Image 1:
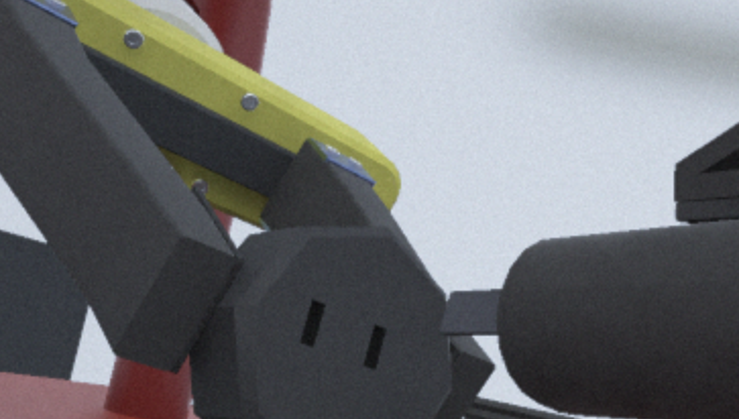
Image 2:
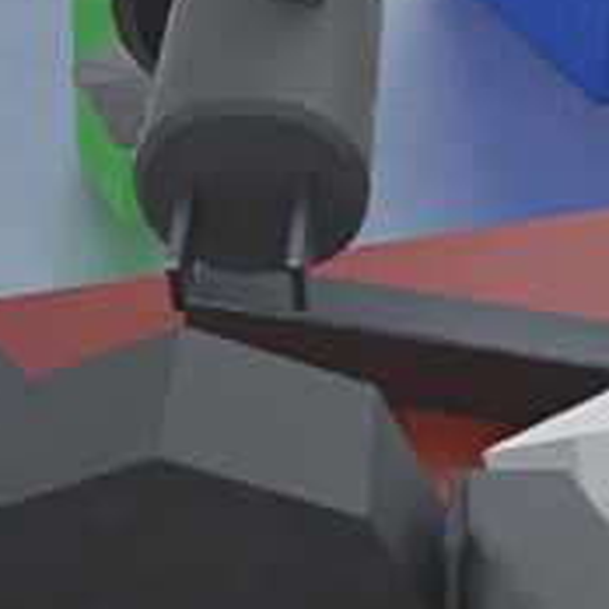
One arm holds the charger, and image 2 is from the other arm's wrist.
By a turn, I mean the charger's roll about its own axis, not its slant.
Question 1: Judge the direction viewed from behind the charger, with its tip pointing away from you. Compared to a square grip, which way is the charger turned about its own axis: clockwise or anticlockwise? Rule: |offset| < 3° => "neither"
Clockwise

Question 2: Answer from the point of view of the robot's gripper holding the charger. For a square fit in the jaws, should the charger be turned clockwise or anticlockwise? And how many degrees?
19° anticlockwise

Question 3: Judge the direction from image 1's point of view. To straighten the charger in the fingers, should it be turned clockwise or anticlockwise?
Anticlockwise

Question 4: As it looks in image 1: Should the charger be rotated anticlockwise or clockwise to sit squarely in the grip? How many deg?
19° anticlockwise
